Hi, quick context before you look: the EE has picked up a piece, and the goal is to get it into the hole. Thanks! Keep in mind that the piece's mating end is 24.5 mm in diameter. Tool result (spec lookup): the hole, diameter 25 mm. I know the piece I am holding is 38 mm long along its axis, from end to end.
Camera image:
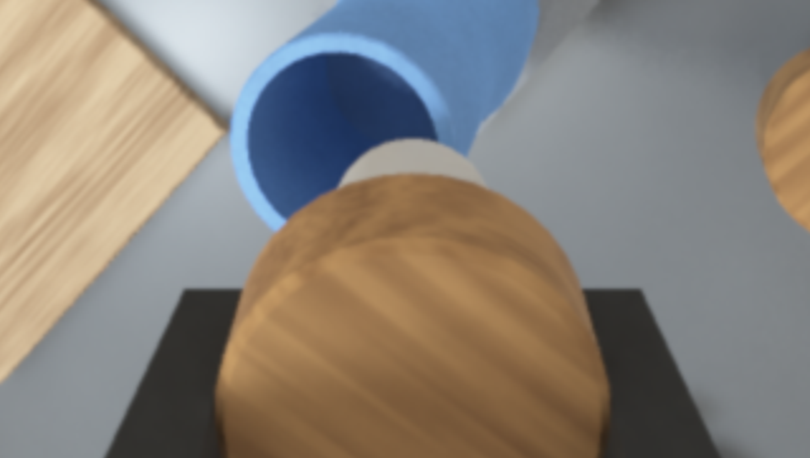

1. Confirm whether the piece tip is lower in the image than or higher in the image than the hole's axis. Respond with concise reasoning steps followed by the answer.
Tip at (412, 212), hole at (341, 148)
Gap along the axis ≈ 3.7 mm
Pushed straight in, it lands at (418, 200)
Its miss has a component of 46.8 px toward the bottom of the picture
Scale that way ≈ 7.74 px/mm
Offset = 46.8 / 7.74 = 6.0 mm
Final answer: lower

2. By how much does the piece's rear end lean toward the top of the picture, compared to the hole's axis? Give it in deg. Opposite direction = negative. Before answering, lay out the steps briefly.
Tip at (412, 212)
30 mm back along its center line: (412, 366)
If it were straight, that would be at (350, 337)
The difference has a component of 26.8 px toward the bottom of the picture
At about 10.16 px/mm, that's 26.8 / 10.16 = 2.6 mm
Its rear end leans asin(2.6 / 30) = 5° that way, so its tip points toward the top of the picture
Final answer: -5

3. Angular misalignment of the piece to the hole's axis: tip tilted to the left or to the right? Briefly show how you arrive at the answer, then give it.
Tip at (412, 212)
30 mm back along its center line: (412, 366)
If it were straight, that would be at (350, 337)
The difference has a component of 60.7 px to the right
At about 10.52 px/mm, that's 60.7 / 10.52 = 5.8 mm
Its rear end leans asin(5.8 / 30) = 11° that way, so its tip points to the left
Final answer: left
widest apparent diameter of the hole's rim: 199 px
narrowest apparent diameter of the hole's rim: 184 px
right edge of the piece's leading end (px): (490, 211)
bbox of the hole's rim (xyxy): [246, 51, 438, 243]
